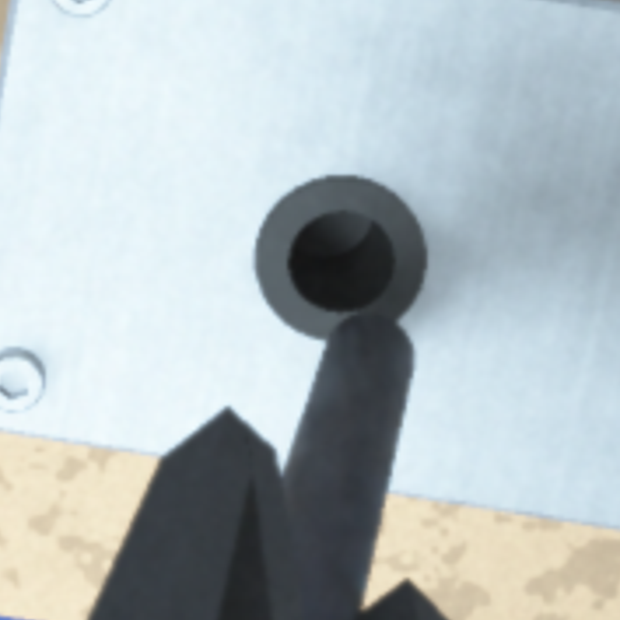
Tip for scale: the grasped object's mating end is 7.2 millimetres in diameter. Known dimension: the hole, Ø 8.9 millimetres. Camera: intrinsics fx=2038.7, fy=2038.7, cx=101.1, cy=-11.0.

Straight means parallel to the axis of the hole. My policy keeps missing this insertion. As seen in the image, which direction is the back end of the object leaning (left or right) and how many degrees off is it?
Left, 11.8 degrees
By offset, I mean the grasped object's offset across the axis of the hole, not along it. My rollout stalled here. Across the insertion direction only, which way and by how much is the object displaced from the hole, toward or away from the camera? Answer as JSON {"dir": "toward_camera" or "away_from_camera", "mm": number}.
{"dir": "away_from_camera", "mm": 5.0}
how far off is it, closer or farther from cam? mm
farther, 5.0 mm
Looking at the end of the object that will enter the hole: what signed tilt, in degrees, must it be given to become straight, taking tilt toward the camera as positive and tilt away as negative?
5.0°
